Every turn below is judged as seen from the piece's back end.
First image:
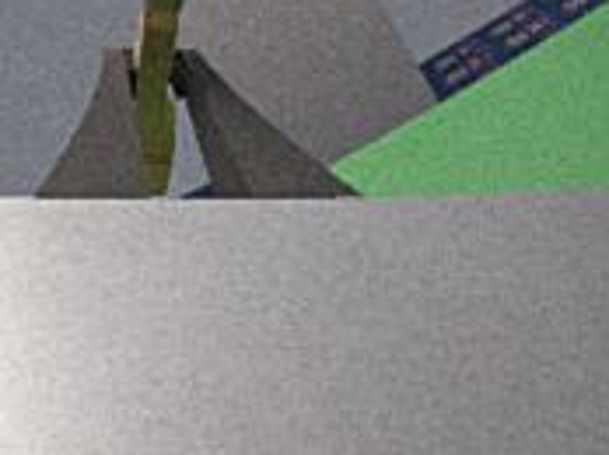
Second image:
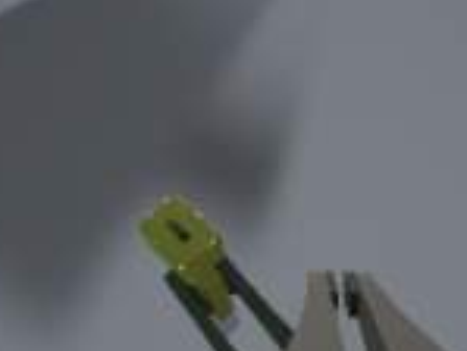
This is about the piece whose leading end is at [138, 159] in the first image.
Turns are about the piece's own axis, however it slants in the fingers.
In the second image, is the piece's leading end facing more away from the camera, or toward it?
Toward
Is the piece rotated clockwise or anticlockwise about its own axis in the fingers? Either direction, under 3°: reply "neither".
Clockwise
